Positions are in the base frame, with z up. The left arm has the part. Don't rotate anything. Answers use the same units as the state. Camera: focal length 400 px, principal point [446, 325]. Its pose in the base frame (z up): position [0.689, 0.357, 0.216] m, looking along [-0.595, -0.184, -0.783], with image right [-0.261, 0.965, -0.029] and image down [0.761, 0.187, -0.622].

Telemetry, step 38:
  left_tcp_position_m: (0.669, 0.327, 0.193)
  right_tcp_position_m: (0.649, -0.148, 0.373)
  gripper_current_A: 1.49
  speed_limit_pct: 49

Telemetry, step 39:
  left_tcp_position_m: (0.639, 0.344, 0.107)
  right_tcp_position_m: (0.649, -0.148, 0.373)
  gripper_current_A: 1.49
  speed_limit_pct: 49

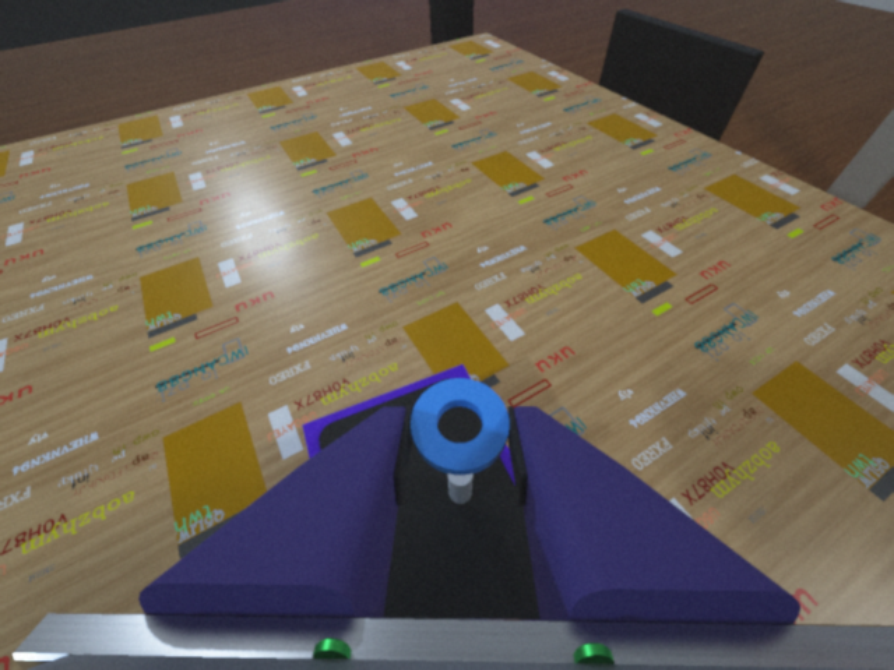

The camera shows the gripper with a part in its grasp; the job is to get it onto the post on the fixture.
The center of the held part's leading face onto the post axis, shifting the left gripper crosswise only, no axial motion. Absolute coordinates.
(0.637, 0.344, 0.107)

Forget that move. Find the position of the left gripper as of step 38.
(0.669, 0.327, 0.193)
